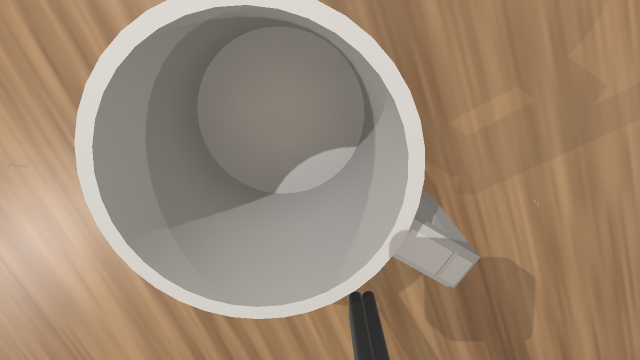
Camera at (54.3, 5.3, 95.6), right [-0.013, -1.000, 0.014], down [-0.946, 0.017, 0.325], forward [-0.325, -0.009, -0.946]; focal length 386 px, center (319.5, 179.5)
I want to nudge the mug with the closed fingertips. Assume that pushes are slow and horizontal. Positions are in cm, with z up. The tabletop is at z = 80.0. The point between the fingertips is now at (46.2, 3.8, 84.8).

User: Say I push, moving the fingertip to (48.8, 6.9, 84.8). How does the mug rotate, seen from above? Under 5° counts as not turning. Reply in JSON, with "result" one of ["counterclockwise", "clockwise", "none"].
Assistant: {"result": "clockwise"}

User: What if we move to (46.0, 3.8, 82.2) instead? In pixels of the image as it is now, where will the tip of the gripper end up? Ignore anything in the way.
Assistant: (353, 267)

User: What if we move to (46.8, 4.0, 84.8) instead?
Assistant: (355, 287)

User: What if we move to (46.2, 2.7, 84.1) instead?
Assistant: (391, 291)

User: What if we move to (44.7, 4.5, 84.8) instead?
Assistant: (340, 340)

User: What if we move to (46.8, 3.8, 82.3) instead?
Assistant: (354, 252)
